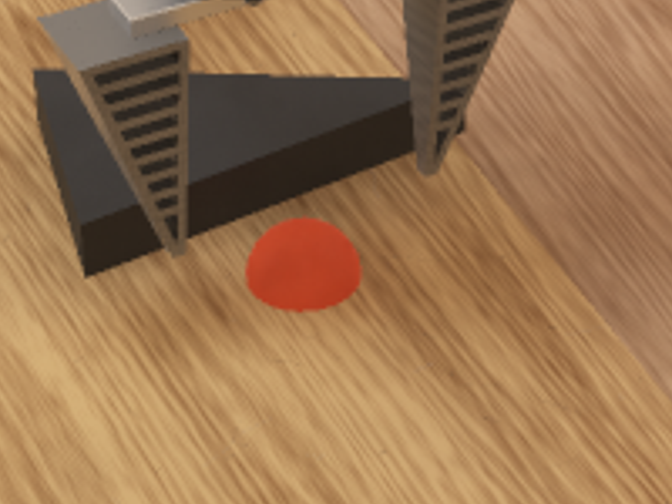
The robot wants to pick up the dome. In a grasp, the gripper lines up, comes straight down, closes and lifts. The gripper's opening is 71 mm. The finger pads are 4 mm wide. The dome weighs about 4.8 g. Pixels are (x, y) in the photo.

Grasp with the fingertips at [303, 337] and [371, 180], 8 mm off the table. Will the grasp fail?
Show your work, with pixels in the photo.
Way in: clear.
The fingers overlap it by 6 mm from their tips.
They meet a corner or a slope.
That's too steep for friction to hold.
Answer: Yes
